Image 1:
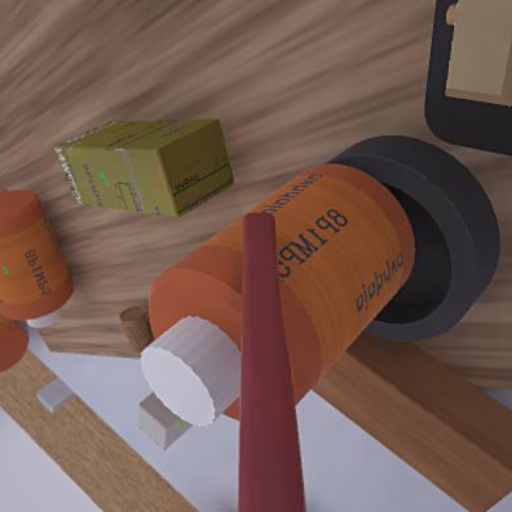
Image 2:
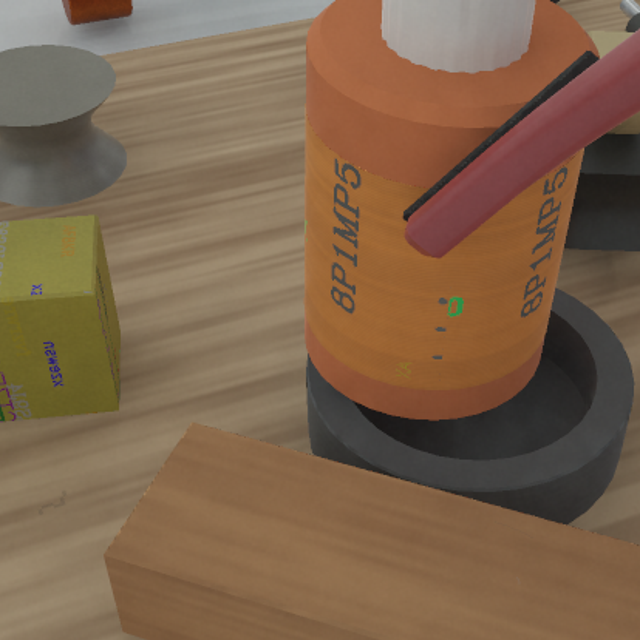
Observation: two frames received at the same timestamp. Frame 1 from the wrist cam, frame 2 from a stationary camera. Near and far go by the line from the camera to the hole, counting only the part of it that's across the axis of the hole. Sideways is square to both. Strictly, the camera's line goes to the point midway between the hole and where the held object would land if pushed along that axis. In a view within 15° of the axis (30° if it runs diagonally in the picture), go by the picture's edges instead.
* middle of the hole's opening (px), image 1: [374, 255]
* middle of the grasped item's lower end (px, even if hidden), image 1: [347, 233]
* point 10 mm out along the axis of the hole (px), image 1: [356, 272]
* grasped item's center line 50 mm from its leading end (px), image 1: [242, 327]
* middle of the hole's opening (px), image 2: [470, 366]
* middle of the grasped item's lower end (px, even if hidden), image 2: [422, 342]
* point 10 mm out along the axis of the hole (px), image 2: [473, 325]
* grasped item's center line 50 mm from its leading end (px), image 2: [447, 105]
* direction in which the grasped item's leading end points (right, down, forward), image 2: [-0.06, 0.70, 0.71]
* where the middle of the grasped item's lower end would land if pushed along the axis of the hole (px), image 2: [422, 345]
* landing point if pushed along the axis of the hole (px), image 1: [348, 232]
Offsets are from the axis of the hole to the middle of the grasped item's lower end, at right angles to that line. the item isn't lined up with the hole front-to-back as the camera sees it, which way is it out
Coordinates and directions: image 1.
back, away from the camera
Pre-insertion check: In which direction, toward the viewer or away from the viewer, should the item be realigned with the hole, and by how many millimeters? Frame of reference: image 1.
Toward the viewer, 1.4 mm
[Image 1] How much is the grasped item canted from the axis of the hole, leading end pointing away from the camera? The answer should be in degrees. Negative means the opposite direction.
1
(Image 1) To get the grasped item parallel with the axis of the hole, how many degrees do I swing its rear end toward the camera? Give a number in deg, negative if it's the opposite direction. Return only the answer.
-1
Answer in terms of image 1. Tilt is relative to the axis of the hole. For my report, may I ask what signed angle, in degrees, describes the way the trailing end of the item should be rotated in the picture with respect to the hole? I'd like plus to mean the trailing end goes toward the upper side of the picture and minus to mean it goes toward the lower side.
+2°
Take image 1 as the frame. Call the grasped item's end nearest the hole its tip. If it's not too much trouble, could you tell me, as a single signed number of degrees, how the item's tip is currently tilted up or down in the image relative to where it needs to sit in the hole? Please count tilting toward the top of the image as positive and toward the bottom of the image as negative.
+2°
